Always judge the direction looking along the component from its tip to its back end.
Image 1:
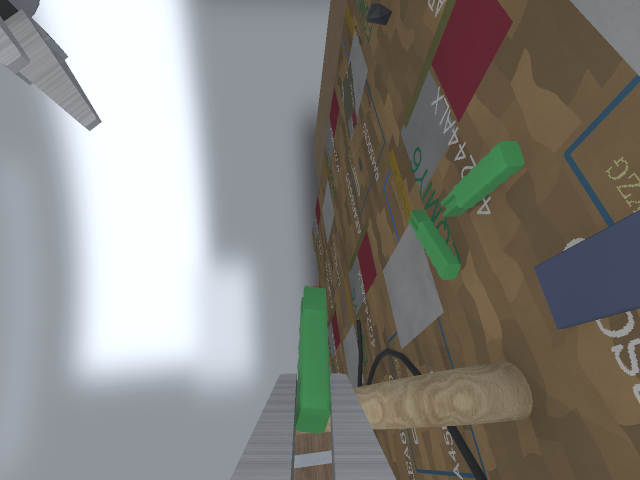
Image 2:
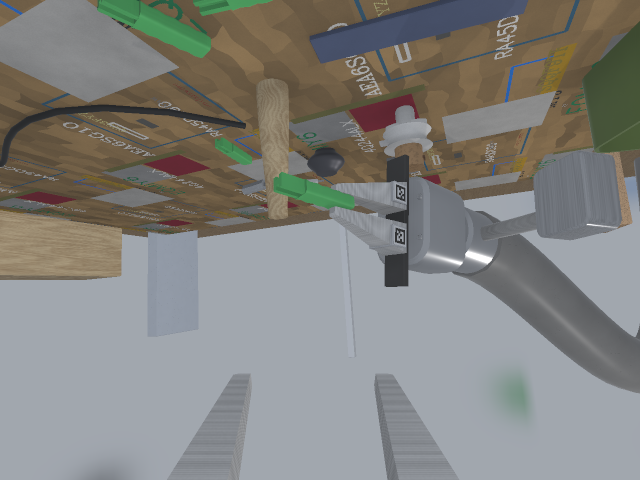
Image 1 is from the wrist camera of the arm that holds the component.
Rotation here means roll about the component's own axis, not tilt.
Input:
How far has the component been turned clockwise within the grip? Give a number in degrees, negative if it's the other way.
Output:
-11.0
